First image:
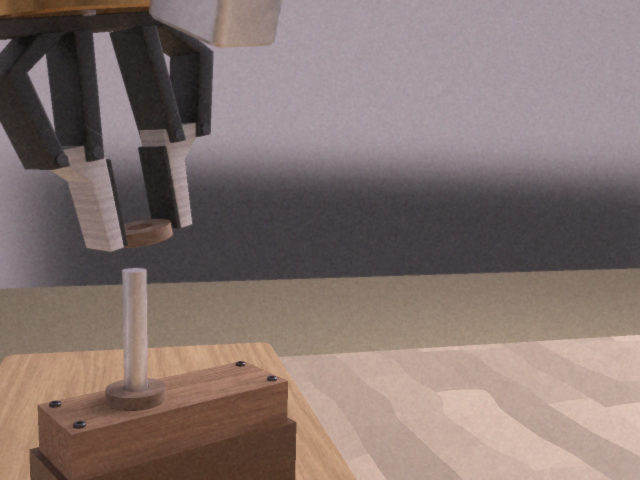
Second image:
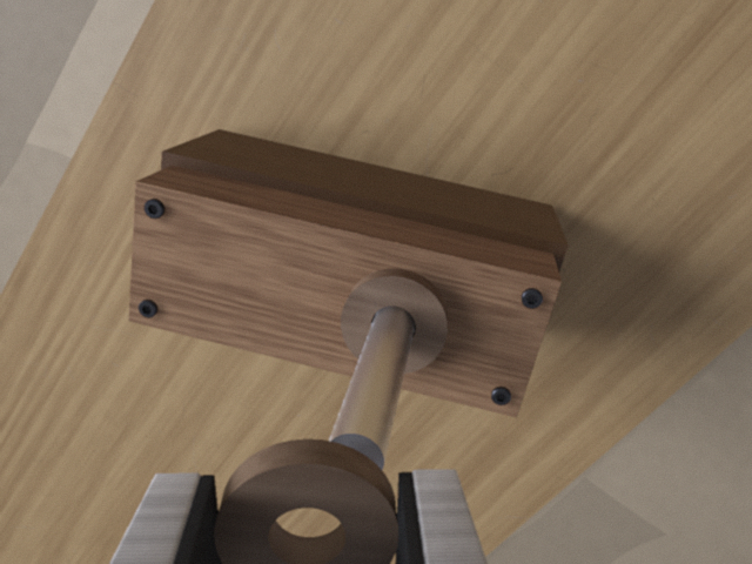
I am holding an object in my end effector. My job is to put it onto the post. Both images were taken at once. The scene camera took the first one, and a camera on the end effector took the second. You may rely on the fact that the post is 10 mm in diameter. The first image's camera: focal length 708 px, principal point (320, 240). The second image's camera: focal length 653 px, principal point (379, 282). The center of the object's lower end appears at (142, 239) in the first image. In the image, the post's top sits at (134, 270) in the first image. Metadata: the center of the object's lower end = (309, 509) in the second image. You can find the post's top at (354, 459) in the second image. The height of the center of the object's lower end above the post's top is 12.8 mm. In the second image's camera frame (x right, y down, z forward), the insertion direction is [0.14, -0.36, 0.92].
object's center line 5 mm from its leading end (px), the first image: (140, 228)
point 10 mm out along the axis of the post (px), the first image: (134, 246)
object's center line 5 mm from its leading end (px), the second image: (307, 534)
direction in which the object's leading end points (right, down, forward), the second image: [-0.04, -0.39, 0.92]
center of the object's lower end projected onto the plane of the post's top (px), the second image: (328, 456)
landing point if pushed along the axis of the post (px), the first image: (142, 269)
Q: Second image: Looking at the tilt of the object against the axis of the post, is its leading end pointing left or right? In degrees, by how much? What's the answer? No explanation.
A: left, 11°
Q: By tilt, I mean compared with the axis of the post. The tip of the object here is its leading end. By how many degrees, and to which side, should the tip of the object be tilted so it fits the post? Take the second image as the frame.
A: 11° to the right
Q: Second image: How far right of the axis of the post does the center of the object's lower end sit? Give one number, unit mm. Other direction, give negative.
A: -4.2
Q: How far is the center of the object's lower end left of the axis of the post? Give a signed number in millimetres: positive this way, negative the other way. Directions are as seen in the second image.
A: 4.2
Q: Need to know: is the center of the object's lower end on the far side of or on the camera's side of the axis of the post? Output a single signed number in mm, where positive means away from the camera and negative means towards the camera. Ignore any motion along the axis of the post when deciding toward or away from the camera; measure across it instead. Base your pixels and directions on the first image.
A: 2.6
